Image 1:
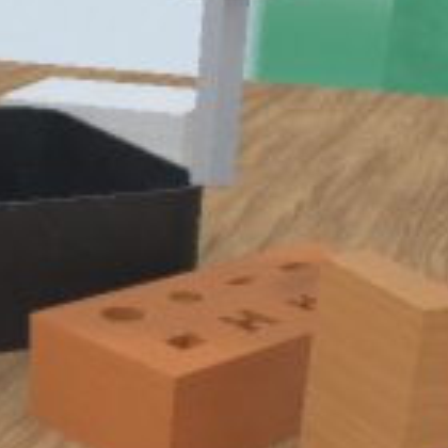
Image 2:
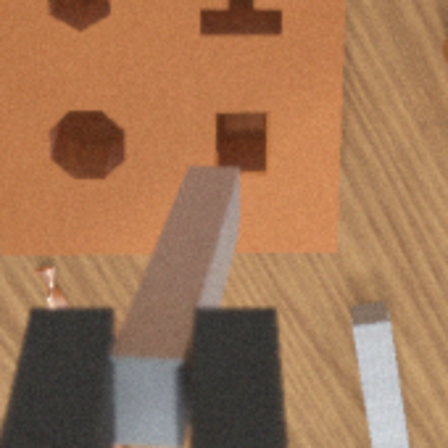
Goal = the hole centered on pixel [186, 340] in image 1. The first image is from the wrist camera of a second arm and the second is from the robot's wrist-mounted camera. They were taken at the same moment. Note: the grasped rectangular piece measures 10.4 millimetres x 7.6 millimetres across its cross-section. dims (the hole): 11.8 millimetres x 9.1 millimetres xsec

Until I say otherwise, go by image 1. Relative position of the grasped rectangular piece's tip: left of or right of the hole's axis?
right
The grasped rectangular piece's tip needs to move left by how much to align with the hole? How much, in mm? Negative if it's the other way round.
+4.0
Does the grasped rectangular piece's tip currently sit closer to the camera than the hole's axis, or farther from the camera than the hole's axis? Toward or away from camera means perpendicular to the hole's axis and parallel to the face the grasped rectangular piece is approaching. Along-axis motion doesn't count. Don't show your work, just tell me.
farther
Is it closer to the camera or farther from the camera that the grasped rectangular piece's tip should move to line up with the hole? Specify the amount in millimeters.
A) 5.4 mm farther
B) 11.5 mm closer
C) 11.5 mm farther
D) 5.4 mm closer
B
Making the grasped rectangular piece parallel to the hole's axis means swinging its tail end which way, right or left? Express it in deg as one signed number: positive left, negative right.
0
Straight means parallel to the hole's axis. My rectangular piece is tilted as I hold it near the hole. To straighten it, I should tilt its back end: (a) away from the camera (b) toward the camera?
b
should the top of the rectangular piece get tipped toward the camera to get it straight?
yes
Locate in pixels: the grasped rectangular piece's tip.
x=211, y=186
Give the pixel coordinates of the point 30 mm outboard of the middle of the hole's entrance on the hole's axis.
x=193, y=242
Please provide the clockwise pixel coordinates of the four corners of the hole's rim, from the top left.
x=161, y=340, x=189, y=331, x=211, y=340, x=183, y=349
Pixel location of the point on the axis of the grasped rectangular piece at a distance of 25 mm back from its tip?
x=218, y=96
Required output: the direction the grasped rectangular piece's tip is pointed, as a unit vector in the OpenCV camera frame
[-0.05, 0.96, 0.27]
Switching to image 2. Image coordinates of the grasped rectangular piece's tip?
x=214, y=198
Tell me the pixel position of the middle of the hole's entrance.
x=241, y=143
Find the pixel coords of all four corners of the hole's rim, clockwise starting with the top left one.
x=216, y=114, x=266, y=113, x=266, y=172, x=216, y=173
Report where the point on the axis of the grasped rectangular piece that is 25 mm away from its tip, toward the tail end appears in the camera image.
x=193, y=262
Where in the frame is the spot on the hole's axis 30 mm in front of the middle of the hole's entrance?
x=244, y=220
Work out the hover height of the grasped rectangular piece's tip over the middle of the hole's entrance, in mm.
43.7
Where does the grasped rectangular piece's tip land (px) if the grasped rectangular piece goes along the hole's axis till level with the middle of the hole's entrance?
x=214, y=87
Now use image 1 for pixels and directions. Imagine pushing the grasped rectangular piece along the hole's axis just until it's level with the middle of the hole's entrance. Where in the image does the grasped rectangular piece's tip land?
x=200, y=327
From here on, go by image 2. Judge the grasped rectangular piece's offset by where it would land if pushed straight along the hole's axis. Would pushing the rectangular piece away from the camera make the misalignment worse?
No
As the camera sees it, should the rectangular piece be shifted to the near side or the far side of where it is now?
the far side
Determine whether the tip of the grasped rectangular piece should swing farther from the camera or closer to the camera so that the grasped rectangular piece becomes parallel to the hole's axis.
closer
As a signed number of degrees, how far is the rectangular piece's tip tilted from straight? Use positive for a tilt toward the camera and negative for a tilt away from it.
-7°
